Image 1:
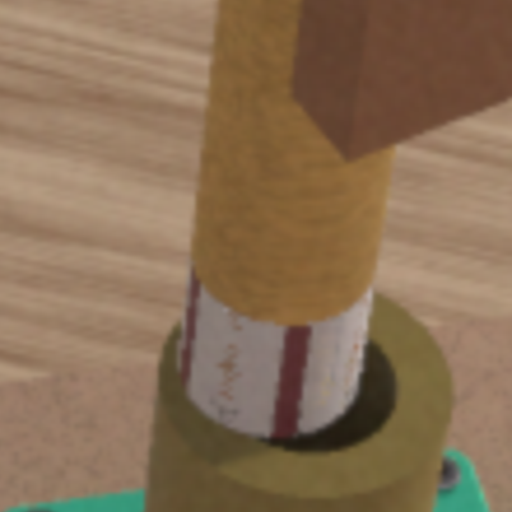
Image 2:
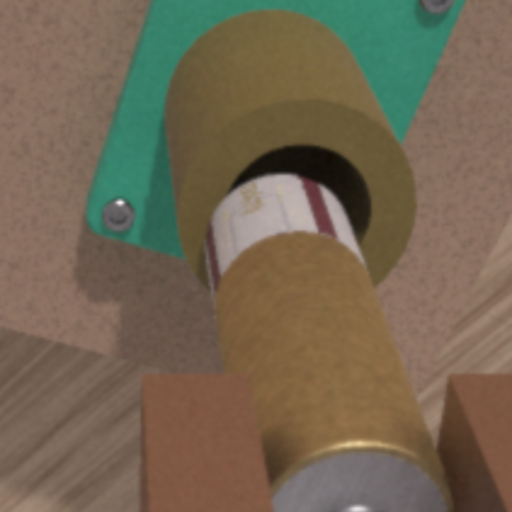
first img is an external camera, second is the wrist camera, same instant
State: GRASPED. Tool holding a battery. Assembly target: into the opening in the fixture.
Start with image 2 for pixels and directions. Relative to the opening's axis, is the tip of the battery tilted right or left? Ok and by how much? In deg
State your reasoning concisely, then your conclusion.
Tip at [276, 241]
50 mm back along its center line: [325, 425]
If it were straight, that would be at [325, 425]
The difference has a component of 0.0 px left
At about 8.86 px/mm, that's 0.0 / 8.86 = 0.0 mm
Its rear end leans asin(0.0 / 50) = 0° that way
So: 0°
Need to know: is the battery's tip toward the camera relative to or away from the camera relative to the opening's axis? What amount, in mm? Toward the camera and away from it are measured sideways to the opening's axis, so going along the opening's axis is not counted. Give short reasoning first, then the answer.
Image 2: tip at [276, 241], opening at [296, 215]
Image 1: tip at [268, 370], opening at [305, 382]
Let g be the gap along the axis, d the offset away from image 2's camera, and s the offset to the right in image 2
s ≈ -3.8 mm
In image 2 it looks 2.8 mm out along the axis: 0.42 g + 0.91 d + 0.02 s = 2.8
In image 1 it looks 0.8 mm out along the axis: 0.66 g - 0.63 d - 0.41 s = 0.8
Solving: g = 1.3 mm, d = 2.6 mm
So: 2.6 mm away
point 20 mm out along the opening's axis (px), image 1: [323, 266]
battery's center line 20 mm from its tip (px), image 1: [284, 252]
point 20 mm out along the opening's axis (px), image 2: [315, 276]
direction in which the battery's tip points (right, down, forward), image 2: [0.00, -0.53, 0.85]
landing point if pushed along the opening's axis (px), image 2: [275, 238]
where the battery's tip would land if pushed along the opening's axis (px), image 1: [267, 377]
